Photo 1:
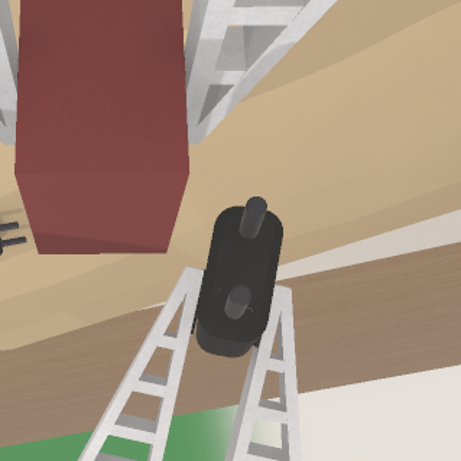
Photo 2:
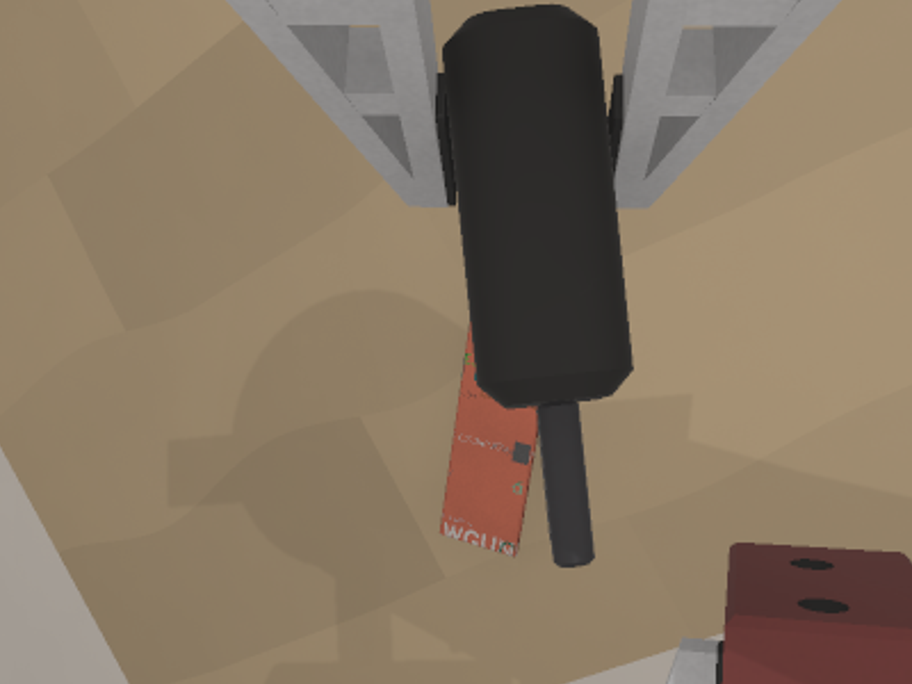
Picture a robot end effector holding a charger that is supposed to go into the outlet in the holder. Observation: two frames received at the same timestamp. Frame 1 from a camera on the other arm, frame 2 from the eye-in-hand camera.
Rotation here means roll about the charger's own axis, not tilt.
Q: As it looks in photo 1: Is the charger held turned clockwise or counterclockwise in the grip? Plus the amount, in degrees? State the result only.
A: 0 degrees
